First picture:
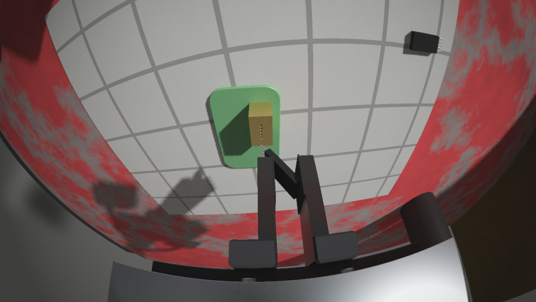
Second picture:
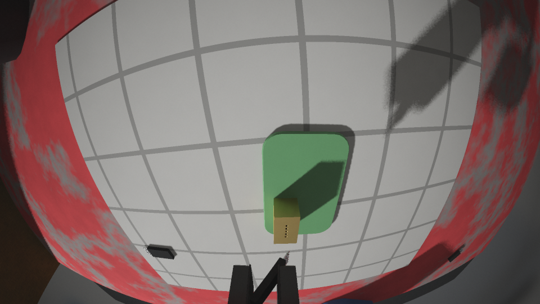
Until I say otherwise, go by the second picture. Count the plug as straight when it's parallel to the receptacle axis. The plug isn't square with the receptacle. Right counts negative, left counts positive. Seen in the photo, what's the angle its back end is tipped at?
32°
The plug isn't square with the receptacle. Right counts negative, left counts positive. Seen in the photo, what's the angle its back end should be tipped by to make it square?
-32°
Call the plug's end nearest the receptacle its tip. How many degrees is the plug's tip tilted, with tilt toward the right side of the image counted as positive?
32°
